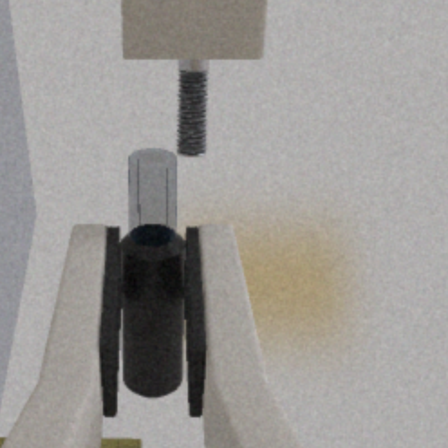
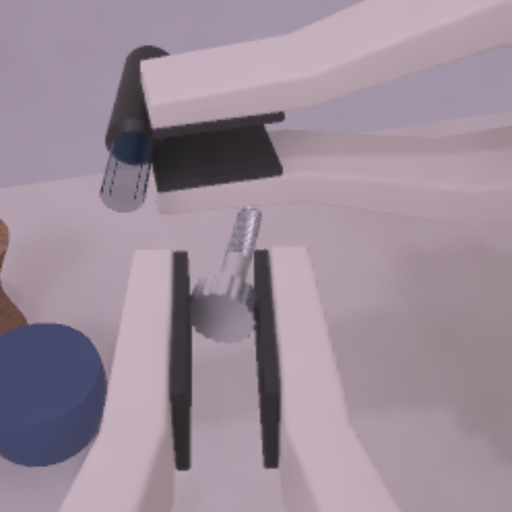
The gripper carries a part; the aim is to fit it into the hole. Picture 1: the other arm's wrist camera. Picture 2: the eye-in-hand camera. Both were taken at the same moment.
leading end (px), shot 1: (191, 154)
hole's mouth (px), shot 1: (152, 157)
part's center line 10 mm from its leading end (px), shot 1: (193, 75)
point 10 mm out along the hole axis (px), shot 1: (152, 98)
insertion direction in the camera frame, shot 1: [0.00, 0.93, 0.36]
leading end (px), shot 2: (250, 215)
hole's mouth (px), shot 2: (122, 195)
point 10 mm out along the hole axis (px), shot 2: (114, 234)
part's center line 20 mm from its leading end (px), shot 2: (224, 306)
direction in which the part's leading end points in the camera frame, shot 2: [0.23, -0.54, 0.81]
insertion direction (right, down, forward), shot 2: [0.07, -0.56, 0.82]
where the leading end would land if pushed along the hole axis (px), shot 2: (251, 174)
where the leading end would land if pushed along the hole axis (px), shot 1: (189, 226)

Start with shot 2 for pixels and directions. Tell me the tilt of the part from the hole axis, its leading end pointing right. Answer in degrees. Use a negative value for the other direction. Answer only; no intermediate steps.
10

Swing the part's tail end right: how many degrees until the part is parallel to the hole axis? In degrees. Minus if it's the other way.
10

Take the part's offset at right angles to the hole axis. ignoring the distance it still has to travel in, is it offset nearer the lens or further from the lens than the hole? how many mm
nearer the lens, 7.9 mm

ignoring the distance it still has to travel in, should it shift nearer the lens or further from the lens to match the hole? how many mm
further from the lens, 7.9 mm

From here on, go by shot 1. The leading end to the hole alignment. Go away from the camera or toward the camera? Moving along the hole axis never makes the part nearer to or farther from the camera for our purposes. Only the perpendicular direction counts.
away

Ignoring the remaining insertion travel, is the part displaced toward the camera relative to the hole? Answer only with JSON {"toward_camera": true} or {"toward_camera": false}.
{"toward_camera": true}
